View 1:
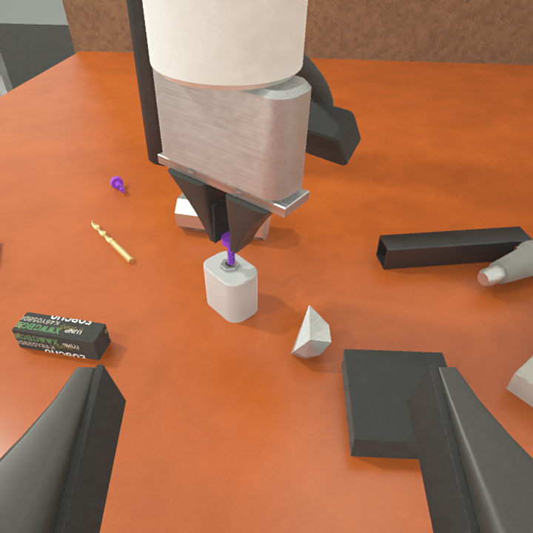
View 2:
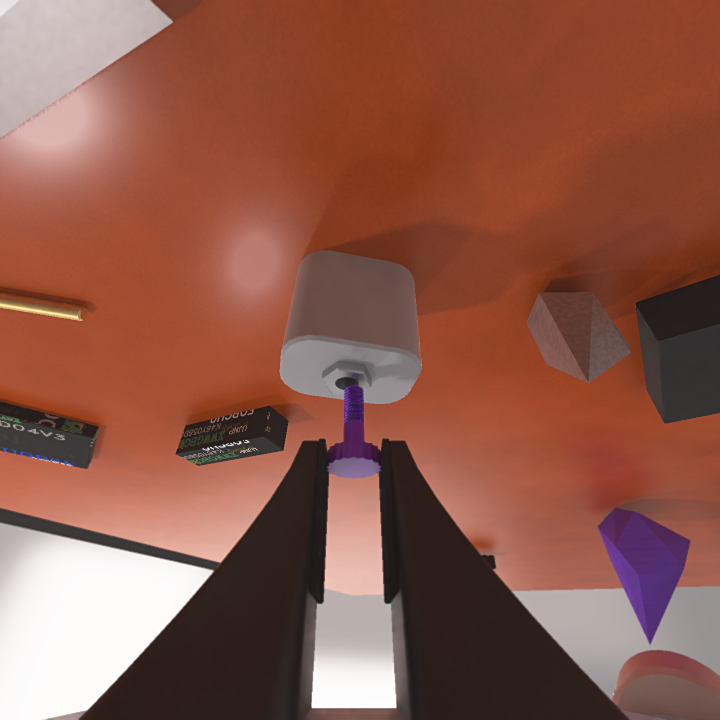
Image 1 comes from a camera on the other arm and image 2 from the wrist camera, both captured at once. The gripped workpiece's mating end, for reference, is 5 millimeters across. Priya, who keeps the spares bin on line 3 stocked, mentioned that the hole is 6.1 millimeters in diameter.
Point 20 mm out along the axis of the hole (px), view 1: (227, 238)
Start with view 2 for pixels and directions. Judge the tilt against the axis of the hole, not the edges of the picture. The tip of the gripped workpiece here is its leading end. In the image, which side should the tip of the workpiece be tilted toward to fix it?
Right
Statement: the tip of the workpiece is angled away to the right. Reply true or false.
false
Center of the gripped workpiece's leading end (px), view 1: (231, 262)
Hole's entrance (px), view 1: (229, 263)
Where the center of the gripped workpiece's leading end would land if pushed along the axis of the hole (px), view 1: (231, 264)
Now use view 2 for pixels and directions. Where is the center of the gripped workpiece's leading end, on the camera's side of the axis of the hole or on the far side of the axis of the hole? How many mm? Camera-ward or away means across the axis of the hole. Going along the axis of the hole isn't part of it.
0 mm
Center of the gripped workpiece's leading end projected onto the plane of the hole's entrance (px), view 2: (354, 384)
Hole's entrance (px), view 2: (346, 383)
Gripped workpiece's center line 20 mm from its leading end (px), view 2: (353, 466)
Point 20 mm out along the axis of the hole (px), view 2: (342, 458)
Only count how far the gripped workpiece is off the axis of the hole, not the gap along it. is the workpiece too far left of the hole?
no
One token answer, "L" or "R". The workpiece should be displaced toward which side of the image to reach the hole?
L
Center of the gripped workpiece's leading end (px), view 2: (353, 390)
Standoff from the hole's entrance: 2 mm
